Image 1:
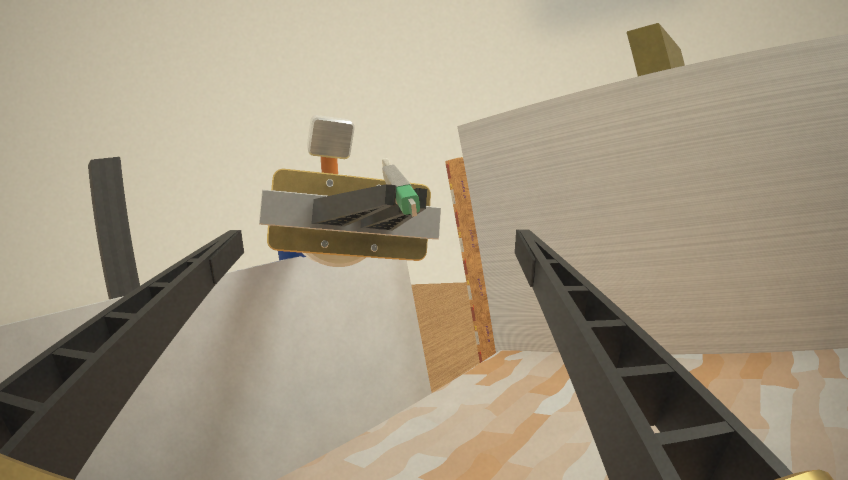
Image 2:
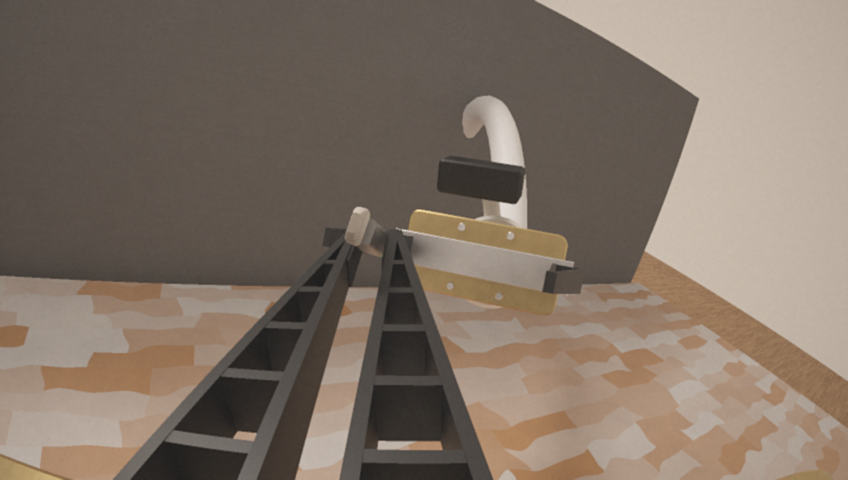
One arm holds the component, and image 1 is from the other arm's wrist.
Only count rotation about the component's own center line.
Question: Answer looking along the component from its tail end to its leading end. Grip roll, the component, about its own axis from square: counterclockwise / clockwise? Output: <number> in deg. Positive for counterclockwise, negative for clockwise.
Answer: -18

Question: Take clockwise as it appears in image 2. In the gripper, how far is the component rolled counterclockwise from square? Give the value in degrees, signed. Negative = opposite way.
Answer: -18

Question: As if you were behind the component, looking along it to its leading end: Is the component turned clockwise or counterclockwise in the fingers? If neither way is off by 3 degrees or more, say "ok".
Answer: Clockwise

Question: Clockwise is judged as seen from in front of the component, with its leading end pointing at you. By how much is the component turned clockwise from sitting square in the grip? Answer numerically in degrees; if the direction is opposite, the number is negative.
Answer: -18
